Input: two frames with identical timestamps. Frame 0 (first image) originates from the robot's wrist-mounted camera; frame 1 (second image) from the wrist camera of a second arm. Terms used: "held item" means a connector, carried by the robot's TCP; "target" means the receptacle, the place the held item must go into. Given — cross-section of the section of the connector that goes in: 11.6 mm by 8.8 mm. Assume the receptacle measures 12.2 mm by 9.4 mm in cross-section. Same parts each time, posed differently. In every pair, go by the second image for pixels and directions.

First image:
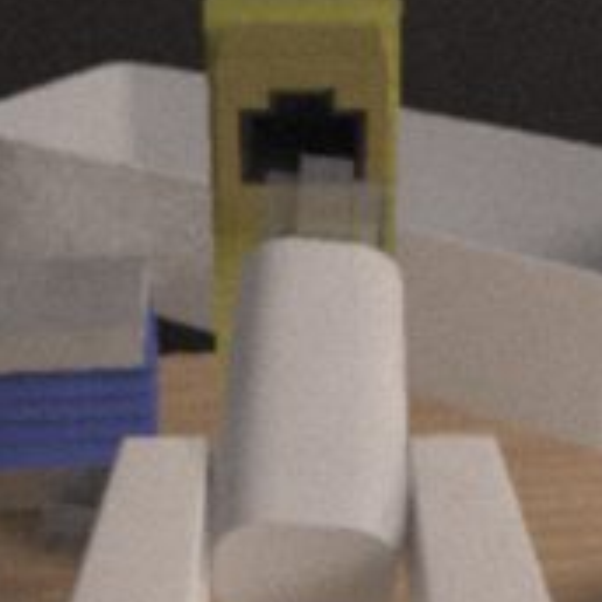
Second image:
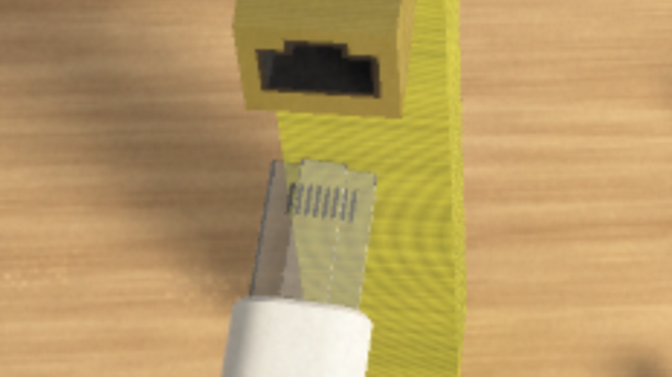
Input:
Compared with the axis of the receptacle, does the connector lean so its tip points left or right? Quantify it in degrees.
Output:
0°
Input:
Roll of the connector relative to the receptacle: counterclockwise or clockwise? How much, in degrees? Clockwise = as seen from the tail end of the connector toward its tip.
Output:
Clockwise, 5°
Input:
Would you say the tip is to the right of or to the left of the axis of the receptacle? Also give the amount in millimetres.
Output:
Right, 2.3 mm
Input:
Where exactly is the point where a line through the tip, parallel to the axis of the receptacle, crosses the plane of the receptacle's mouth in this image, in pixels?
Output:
(337, 85)
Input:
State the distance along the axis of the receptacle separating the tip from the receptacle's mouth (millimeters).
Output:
11.2 mm

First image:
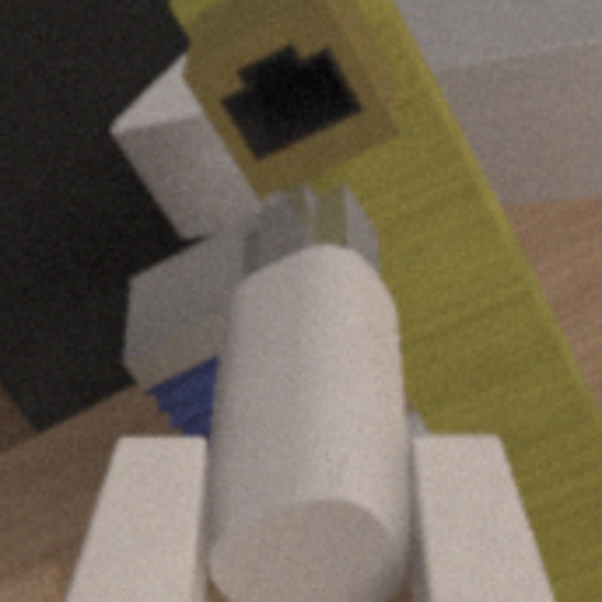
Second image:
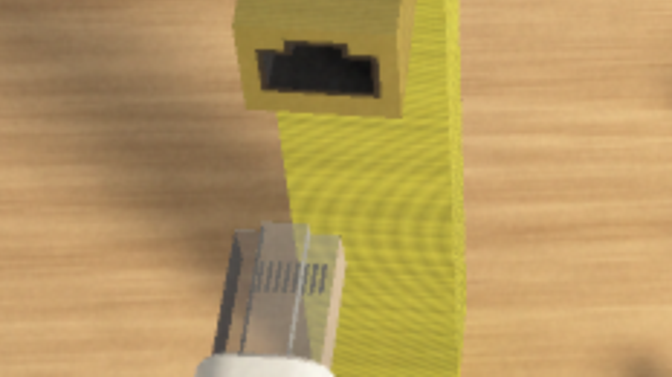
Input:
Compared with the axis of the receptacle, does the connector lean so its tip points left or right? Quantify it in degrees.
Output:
Right, 1°
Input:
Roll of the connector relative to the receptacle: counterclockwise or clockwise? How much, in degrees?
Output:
Counterclockwise, 2°
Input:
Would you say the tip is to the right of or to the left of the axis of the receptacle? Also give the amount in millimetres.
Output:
Left, 0.1 mm
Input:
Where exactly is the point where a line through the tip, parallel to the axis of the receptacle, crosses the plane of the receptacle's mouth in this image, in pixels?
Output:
(313, 104)
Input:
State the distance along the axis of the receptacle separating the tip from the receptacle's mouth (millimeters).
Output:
17.5 mm

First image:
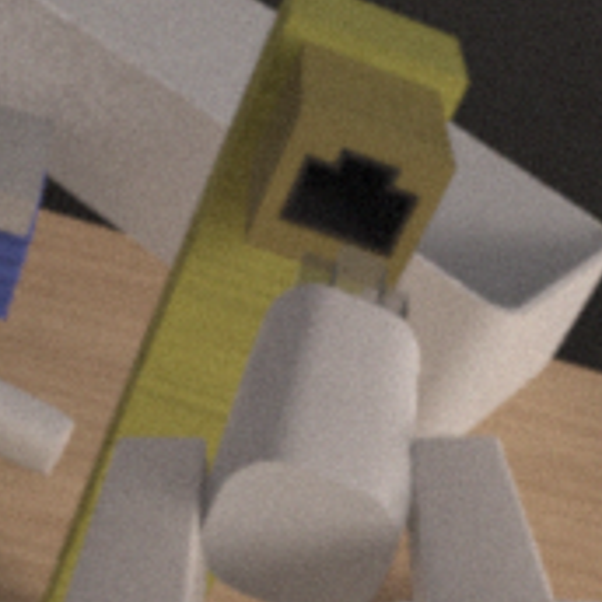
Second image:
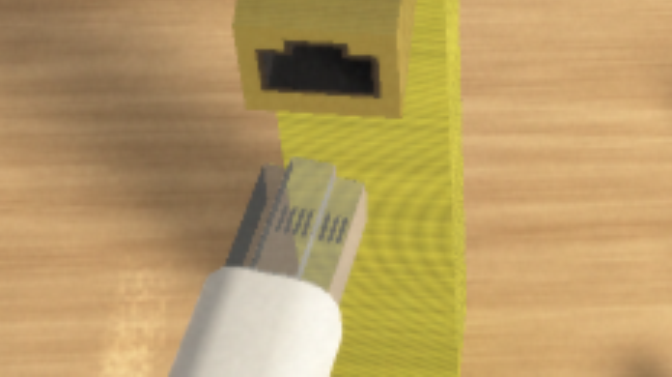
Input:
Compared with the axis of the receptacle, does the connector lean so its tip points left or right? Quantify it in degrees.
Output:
Right, 10°
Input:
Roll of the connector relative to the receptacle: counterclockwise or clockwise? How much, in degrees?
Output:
Counterclockwise, 1°
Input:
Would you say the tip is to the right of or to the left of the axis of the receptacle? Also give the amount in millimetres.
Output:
Right, 1.7 mm
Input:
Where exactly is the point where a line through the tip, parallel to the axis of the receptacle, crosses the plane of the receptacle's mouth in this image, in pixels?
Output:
(330, 93)
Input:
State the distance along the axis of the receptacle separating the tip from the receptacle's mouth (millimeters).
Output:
12.1 mm

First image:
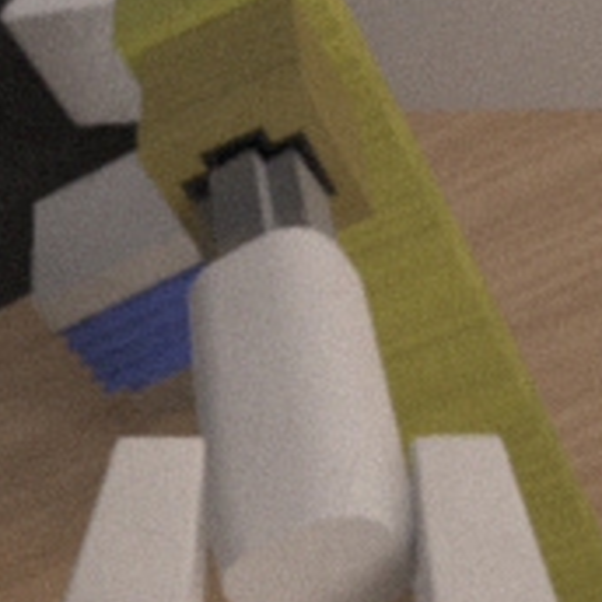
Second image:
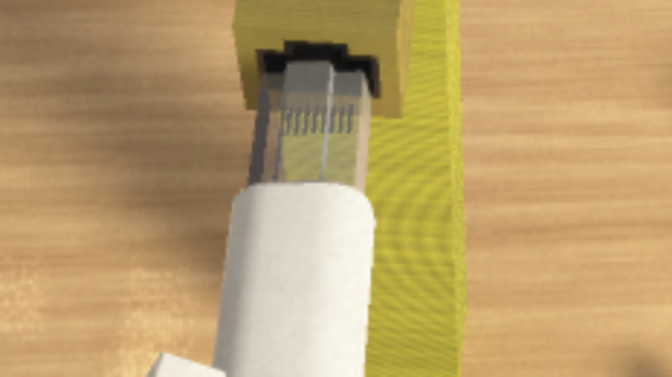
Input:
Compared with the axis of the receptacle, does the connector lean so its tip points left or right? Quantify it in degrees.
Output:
Left, 3°
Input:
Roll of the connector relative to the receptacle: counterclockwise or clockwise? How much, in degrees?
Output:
Counterclockwise, 5°
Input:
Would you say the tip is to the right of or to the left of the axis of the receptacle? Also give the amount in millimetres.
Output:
0.0 mm
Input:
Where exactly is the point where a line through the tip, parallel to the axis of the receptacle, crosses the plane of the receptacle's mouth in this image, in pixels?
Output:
(318, 73)
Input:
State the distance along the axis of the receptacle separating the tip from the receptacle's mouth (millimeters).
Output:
1.7 mm

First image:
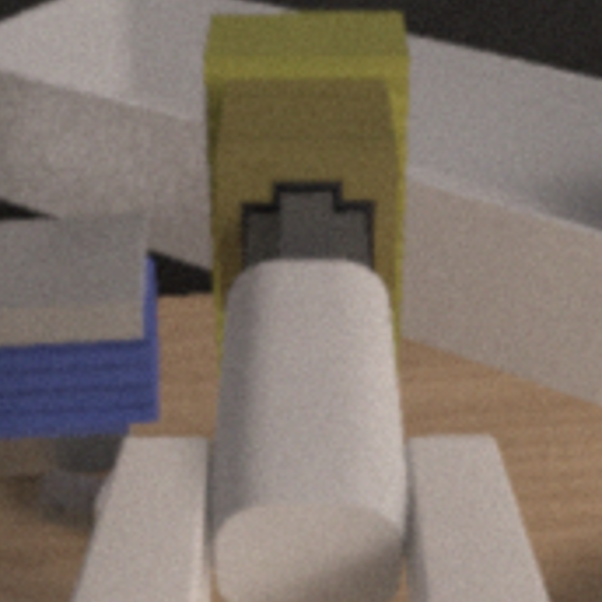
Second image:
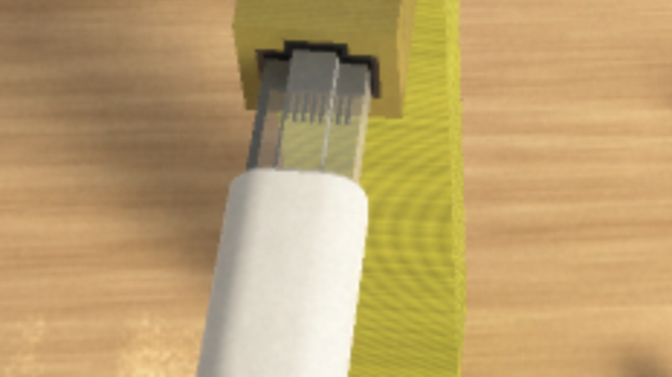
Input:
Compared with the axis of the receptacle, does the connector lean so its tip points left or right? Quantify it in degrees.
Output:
0°
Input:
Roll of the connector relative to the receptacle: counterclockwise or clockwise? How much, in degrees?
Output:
0°
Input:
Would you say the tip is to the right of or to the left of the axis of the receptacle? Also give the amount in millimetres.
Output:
0.0 mm
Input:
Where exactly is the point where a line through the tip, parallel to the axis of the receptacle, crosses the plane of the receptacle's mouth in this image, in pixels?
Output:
(319, 73)
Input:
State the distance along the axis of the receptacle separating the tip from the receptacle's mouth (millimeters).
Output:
0.3 mm
